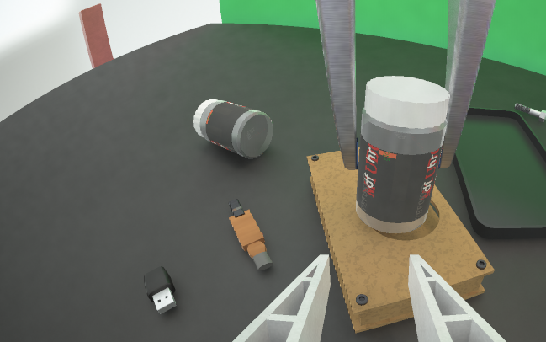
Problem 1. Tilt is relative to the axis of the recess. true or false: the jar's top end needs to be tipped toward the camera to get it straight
true

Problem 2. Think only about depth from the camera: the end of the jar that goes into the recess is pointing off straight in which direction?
Toward the camera

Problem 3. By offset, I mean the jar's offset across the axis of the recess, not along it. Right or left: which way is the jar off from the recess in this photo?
It's off to the left.

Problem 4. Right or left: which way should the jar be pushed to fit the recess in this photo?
It should be pushed to the right.

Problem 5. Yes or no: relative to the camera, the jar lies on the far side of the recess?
No

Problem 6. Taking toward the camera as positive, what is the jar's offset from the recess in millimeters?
1.8 mm

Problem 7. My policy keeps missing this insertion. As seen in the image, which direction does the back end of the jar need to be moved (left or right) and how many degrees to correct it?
Left, 3 degrees

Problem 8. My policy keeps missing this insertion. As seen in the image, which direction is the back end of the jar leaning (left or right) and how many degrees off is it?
Right, 3 degrees
